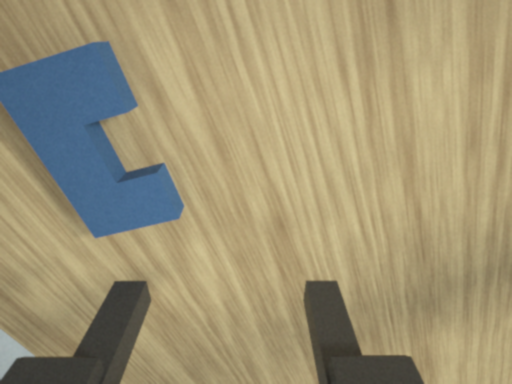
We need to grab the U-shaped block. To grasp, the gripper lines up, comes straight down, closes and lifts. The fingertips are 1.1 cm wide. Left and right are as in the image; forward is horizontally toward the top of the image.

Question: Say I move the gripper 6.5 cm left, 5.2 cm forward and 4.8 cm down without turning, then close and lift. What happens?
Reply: It's held firmly, and lifts cleanly.

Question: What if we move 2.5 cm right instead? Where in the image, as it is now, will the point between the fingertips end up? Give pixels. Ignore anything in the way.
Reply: (289, 287)

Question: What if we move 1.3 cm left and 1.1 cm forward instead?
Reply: (191, 267)

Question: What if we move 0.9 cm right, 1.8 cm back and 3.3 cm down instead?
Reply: (251, 264)
